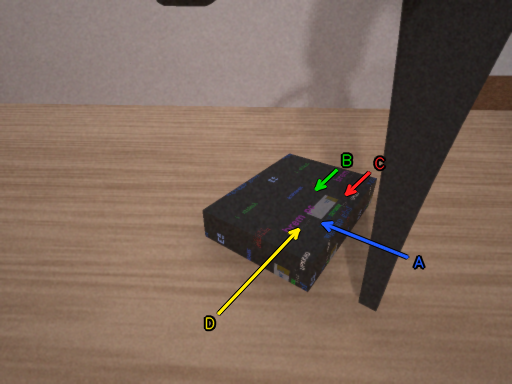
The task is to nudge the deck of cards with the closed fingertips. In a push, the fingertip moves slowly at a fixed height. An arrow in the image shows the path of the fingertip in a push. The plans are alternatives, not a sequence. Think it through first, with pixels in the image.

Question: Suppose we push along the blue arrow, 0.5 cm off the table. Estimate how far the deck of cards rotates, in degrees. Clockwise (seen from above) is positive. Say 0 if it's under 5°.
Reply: Center of mass: (296, 205)
Path: (406, 257) to (323, 223)
Looking along the push, its line passes 0.1 cm left of the center of mass.
That leaves almost no lever to turn it.
Answer: 0

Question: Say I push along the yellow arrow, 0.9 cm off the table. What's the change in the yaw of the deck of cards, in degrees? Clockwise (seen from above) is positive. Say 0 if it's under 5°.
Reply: Center of mass: (296, 205)
Path: (218, 313) to (298, 229)
Looking along the push, its line passes 1.2 cm right of the center of mass.
Pushing on the right turns it counterclockwise.
Answer: -8
